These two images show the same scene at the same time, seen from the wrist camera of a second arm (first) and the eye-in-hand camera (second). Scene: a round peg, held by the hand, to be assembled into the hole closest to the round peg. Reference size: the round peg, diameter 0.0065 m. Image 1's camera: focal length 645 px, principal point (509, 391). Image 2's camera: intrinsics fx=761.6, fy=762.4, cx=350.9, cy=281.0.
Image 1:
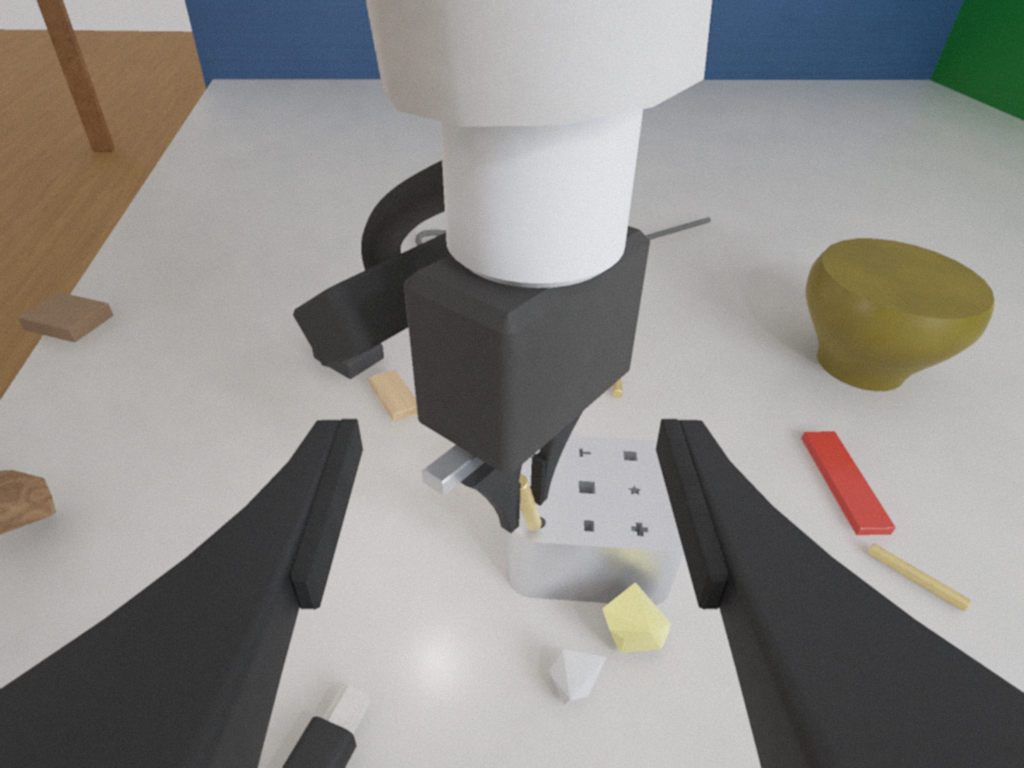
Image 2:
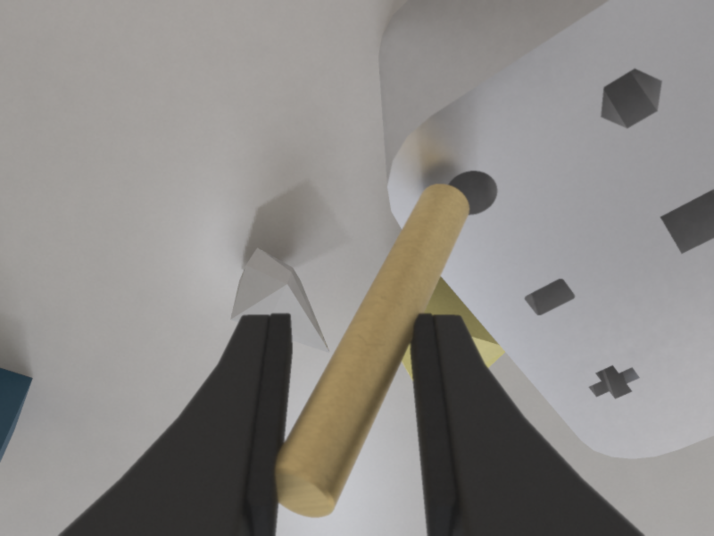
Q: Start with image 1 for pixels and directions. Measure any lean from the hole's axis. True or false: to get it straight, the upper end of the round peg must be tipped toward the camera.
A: False

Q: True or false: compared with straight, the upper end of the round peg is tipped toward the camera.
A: True

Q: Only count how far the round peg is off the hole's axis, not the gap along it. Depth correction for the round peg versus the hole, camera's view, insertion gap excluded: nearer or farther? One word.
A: farther

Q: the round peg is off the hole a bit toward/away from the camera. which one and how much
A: toward, 3.1 mm

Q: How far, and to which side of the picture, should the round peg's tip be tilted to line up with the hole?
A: 9° to the left

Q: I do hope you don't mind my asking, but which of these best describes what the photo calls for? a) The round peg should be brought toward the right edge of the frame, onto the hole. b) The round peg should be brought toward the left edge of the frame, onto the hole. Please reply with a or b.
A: a
